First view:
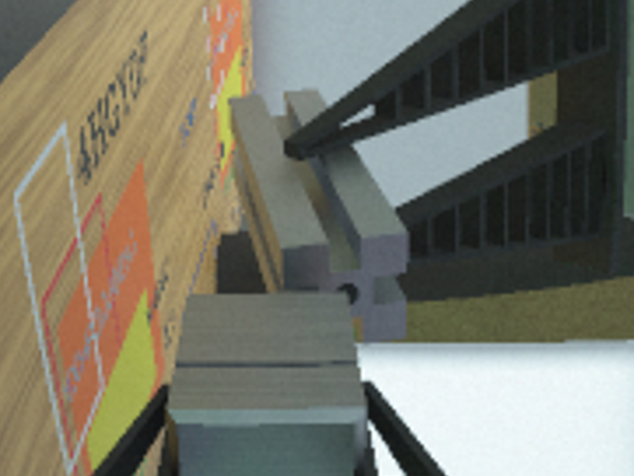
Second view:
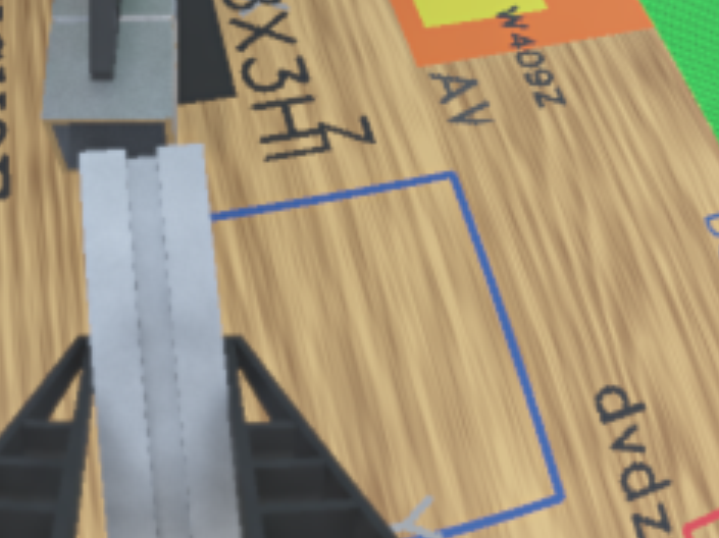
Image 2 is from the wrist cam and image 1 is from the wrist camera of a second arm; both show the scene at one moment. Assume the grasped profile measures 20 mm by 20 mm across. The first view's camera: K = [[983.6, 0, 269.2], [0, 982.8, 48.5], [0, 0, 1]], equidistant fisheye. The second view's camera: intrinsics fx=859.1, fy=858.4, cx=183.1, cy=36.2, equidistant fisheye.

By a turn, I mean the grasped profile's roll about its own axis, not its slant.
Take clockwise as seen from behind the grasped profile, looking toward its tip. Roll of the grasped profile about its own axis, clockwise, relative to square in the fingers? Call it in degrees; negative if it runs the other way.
0
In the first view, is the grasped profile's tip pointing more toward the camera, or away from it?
toward
